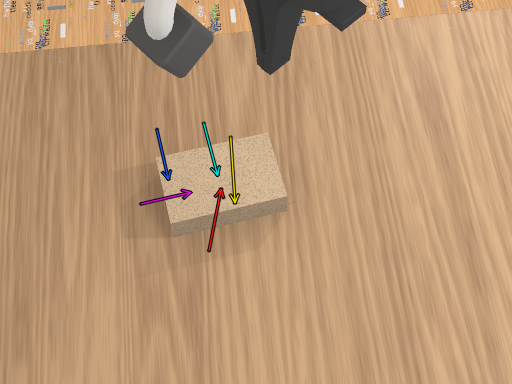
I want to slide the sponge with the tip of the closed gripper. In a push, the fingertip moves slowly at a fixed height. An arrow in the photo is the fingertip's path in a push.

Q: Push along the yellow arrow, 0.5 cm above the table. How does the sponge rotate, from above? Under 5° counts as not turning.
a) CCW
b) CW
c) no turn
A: b
